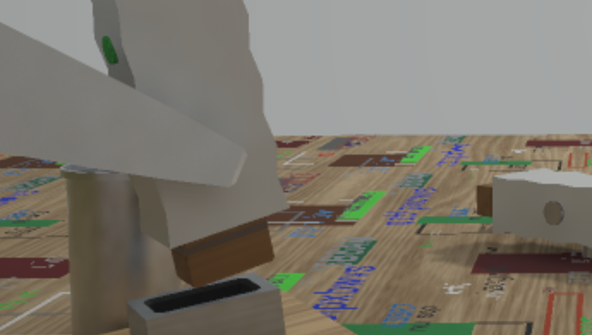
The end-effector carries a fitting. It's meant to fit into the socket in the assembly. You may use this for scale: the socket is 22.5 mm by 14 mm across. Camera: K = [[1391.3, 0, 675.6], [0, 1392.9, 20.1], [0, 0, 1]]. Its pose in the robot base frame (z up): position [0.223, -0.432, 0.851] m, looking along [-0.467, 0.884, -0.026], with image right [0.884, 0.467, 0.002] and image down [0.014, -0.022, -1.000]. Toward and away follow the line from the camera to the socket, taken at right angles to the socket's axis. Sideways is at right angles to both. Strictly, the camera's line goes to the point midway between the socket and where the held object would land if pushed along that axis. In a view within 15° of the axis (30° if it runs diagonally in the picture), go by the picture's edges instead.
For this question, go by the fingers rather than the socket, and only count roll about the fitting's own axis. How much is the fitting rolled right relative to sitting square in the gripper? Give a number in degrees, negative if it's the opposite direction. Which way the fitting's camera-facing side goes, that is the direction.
0

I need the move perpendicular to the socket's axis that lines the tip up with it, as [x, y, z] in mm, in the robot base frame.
[-6.9, -1.9, -0.6]

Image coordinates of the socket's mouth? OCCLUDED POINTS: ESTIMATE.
(202, 294)

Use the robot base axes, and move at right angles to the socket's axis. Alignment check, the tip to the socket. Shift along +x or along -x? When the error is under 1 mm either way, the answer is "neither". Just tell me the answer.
-x

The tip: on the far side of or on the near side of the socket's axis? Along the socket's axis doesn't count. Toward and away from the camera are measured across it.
near side

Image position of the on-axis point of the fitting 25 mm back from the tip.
(203, 168)

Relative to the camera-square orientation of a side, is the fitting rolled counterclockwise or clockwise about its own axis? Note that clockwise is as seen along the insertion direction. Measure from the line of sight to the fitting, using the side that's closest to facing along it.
counterclockwise

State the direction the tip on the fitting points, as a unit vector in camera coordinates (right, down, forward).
[0.15, 0.97, 0.21]

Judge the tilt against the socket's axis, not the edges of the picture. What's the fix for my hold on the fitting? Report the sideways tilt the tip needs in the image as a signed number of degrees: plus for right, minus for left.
-5°

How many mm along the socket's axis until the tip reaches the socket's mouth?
5.8 mm

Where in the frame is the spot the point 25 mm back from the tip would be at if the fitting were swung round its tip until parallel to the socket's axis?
(212, 164)

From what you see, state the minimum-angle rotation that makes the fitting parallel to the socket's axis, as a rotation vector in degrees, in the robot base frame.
[-7, -1, 0]

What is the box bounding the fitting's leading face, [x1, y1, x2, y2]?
[179, 251, 273, 288]

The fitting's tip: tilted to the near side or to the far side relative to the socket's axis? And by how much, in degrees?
far side, 5°

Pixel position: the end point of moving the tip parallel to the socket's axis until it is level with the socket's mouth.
(230, 293)

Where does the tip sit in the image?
(226, 269)
